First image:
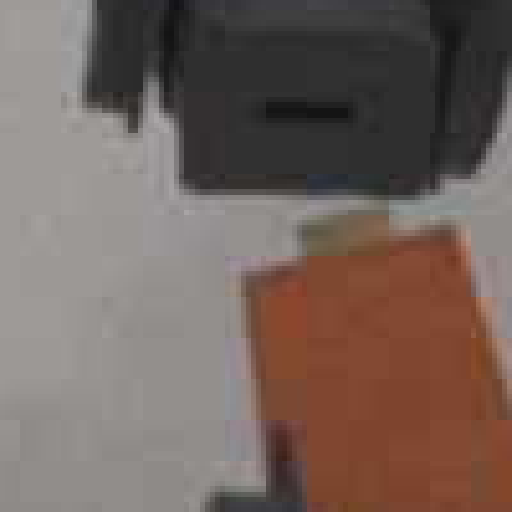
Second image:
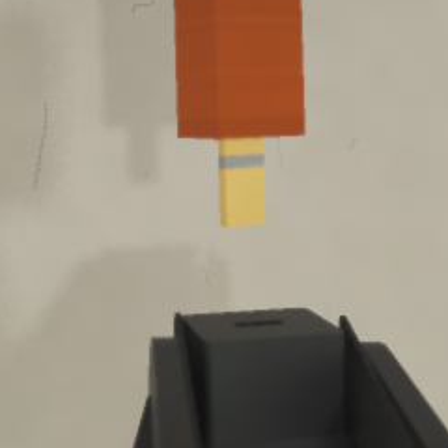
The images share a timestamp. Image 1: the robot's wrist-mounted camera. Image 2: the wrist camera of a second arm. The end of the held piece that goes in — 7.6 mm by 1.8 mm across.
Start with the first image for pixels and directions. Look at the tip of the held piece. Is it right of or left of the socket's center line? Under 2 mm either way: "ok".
ok
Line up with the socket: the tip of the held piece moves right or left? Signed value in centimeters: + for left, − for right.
0.1
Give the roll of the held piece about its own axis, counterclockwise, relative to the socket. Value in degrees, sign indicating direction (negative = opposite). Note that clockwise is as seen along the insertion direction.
18
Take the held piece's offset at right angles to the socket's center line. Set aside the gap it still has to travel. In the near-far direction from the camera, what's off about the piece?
It's too far from the camera.
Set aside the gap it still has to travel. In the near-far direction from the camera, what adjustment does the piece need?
Move it nearer the camera.
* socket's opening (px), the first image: (308, 114)
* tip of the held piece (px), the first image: (344, 221)
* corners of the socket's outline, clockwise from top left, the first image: (264, 102), (354, 104), (352, 126), (263, 123)
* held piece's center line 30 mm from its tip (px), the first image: (392, 436)
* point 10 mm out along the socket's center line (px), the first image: (320, 168)
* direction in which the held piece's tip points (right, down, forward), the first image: [0.02, -0.34, 0.94]
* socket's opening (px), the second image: (258, 323)
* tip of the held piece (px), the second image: (243, 224)
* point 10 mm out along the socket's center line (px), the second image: (257, 260)
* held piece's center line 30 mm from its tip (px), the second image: (238, 38)
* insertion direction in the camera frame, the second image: [0.02, 1.00, -0.01]
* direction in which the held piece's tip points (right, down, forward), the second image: [0.03, 1.00, -0.01]
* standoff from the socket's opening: 1.5 cm
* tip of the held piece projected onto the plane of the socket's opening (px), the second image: (245, 320)
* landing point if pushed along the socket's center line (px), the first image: (324, 134)
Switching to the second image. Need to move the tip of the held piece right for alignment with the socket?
yes
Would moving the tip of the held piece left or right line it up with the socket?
right
